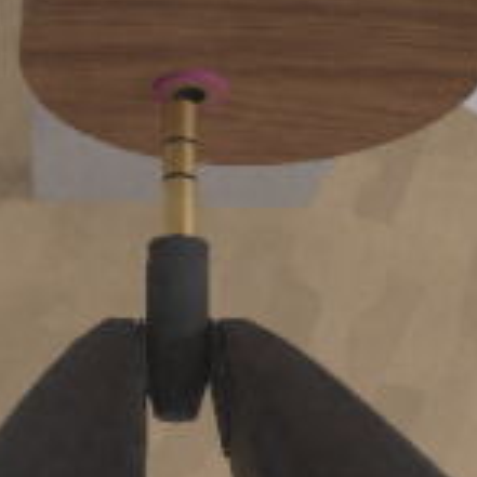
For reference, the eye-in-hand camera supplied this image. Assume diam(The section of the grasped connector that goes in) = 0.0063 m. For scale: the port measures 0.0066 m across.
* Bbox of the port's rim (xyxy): [172, 87, 206, 103]
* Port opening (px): (189, 95)
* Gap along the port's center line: 1.3 mm
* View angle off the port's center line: 61°
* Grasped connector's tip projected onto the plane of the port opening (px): (180, 98)

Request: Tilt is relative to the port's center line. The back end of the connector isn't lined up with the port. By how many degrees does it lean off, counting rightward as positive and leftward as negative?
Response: -2°

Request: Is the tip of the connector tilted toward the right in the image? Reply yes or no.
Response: yes
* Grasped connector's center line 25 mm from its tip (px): (179, 221)

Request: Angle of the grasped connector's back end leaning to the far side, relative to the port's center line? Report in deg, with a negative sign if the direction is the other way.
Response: -2

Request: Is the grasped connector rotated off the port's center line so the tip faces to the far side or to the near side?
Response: Far side

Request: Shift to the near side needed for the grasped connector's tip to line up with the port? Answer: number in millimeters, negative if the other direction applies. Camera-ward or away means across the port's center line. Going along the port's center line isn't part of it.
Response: +0.9
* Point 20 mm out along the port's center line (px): (192, 190)
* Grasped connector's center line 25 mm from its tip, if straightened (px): (182, 223)
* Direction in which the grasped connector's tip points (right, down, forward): [0.03, -0.96, 0.28]
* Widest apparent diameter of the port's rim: 34 px
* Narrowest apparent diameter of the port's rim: 16 px
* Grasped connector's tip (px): (180, 103)
